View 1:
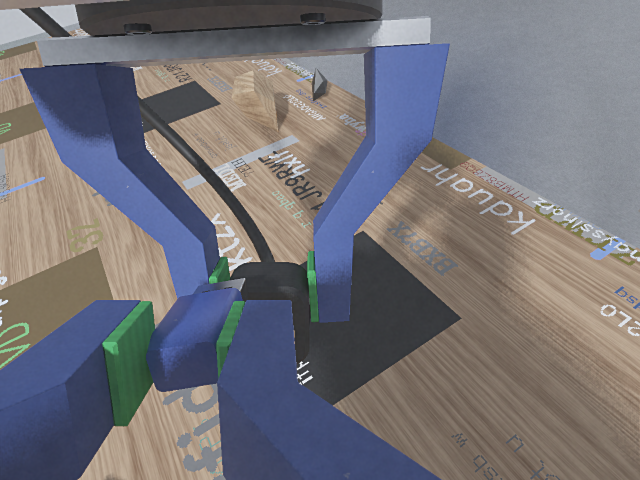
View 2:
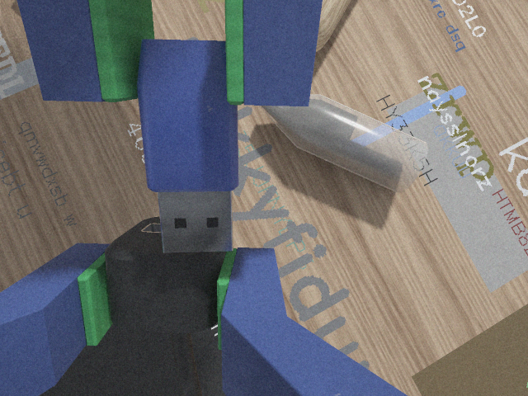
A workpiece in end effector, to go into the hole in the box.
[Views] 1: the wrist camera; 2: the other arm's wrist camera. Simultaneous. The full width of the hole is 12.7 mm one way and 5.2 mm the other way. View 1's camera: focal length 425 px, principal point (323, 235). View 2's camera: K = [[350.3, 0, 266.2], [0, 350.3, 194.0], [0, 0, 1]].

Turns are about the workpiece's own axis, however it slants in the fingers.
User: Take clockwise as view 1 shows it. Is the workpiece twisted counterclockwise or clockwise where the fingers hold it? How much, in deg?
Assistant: 10° counterclockwise
